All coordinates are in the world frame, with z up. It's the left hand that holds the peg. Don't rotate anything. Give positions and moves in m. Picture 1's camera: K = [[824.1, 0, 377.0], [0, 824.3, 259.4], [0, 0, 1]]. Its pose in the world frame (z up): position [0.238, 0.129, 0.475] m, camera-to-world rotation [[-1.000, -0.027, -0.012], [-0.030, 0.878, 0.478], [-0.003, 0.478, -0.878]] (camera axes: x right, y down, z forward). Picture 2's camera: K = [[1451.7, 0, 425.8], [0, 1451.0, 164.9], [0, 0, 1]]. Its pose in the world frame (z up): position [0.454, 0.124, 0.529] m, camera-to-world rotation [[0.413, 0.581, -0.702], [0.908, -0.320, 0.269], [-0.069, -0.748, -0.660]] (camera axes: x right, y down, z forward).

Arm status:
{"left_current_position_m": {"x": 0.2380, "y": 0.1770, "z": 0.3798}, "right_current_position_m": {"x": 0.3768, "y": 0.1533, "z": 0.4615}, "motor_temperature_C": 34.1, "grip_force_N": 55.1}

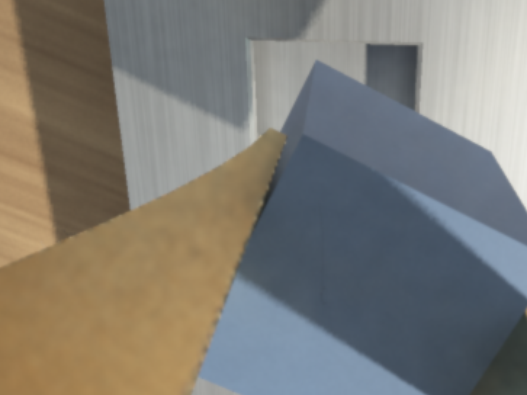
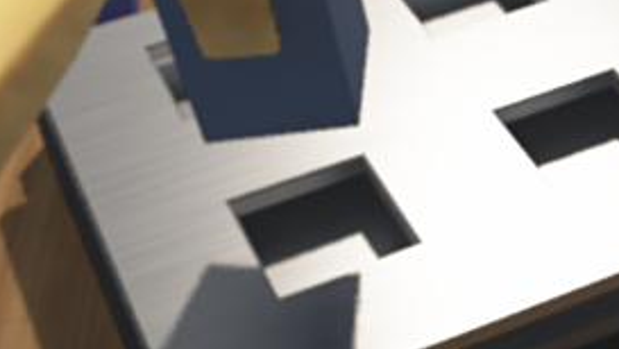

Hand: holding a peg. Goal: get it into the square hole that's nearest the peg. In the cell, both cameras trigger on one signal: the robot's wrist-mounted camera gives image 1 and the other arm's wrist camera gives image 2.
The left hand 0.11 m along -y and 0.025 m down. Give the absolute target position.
{"x": 0.2380, "y": 0.0670, "z": 0.3548}
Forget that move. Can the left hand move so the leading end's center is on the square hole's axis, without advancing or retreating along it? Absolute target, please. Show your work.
Now at {"x": 0.2380, "y": 0.1770, "z": 0.3798}
Move by {"x": 0.0055, "y": 0.0006, "z": 0.0000}
x: 0.2380 + 0.0055 = 0.2435
y: 0.1770 + 0.0006 = 0.1776
z: 0.3798 + 0.0000 = 0.3798
Answer: {"x": 0.2435, "y": 0.1776, "z": 0.3798}
